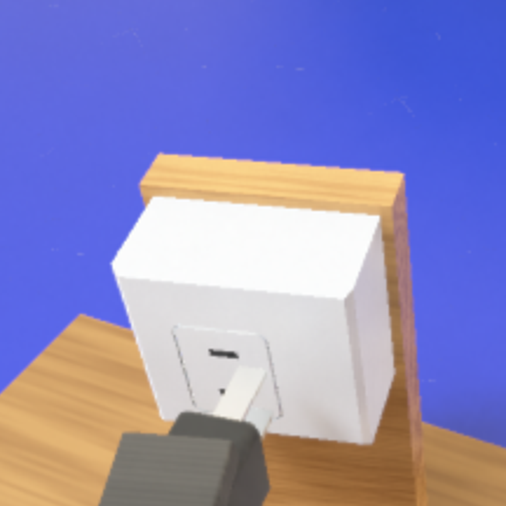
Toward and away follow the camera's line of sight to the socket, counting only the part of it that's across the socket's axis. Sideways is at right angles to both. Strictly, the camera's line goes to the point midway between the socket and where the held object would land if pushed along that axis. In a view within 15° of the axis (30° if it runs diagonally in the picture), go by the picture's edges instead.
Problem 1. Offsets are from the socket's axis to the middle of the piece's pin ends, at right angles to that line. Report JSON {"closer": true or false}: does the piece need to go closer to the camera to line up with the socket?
{"closer": false}
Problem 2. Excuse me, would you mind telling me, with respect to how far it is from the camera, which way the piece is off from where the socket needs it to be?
Too near the camera
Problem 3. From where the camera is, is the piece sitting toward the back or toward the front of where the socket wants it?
front
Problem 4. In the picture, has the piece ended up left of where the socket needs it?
No
